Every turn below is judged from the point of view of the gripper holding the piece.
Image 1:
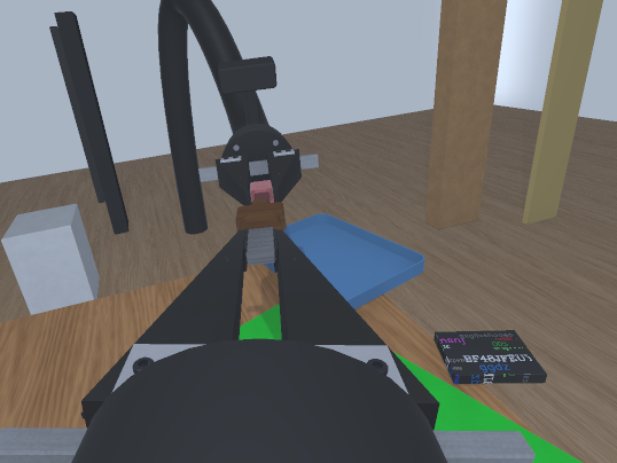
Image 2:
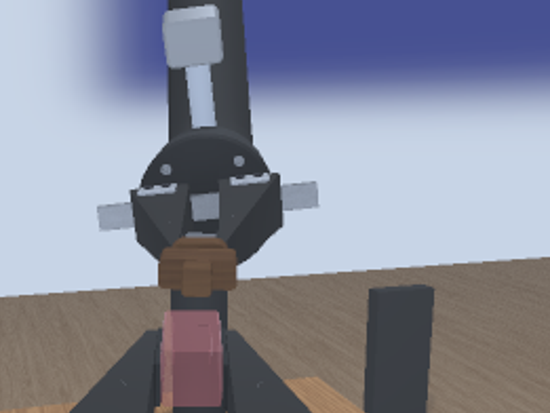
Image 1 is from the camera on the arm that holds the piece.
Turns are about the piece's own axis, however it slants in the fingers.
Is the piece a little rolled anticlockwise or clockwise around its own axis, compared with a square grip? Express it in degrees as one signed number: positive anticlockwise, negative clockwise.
7.2
